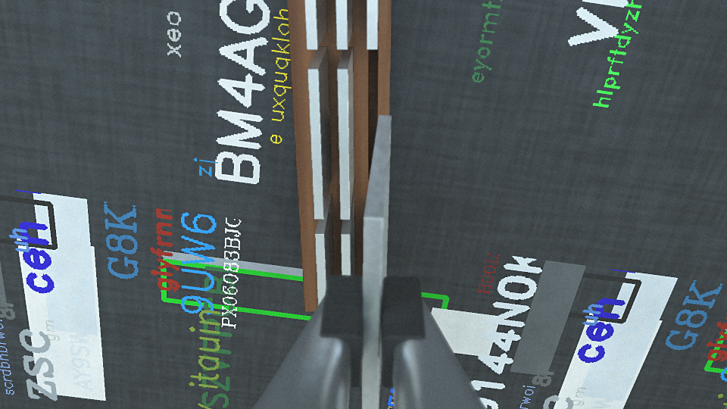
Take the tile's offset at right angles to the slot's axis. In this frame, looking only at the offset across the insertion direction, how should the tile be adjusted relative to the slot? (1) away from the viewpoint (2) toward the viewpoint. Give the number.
2
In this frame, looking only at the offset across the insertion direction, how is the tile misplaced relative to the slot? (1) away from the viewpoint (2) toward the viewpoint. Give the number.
1
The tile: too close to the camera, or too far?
Too far
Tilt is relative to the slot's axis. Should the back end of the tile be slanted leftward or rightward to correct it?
It should be slanted rightward.
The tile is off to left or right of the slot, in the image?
Right
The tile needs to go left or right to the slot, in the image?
Left
